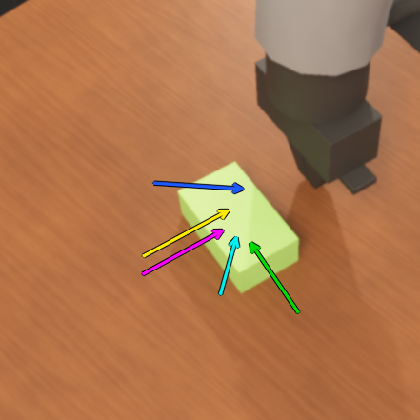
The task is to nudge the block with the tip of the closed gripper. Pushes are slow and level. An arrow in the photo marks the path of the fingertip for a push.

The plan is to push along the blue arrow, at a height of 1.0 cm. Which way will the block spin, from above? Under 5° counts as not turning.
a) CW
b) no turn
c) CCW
a
